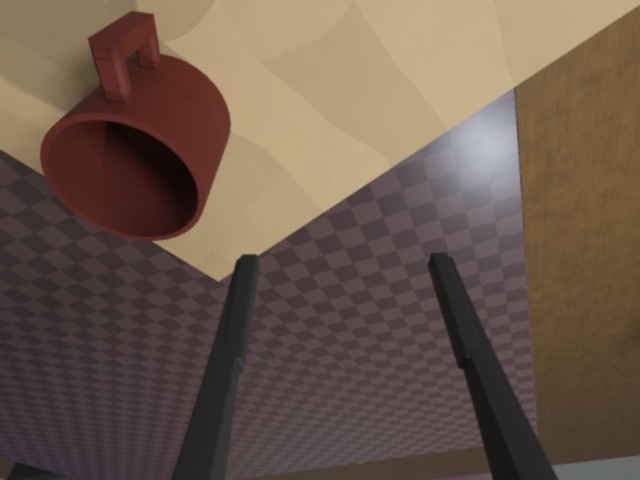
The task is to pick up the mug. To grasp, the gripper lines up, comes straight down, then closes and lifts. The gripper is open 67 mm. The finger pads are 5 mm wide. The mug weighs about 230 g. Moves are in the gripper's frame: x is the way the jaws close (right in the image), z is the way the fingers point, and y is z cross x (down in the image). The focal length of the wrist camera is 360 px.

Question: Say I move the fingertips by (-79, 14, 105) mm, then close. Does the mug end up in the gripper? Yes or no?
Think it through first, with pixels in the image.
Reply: Open fingertips: (155, 154) and (261, 153)
Their height above the table: 48 mm
Way in: clear.
The fingers overlap it by 38 mm from their tips.
Width at the pads: 3 mm
Once gripped, the pads press on it head-on.
Weight: about 230 g
Center of mass: (154, 132), 40 mm horizontally from the middle of where it's gripped
The pads can hold that.
Answer: Yes

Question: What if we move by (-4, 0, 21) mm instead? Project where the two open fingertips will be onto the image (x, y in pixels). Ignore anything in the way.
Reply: (255, 225) and (408, 223)

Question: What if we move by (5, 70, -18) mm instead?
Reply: (283, 383) and (418, 382)

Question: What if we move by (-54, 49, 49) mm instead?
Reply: (185, 257) and (300, 256)
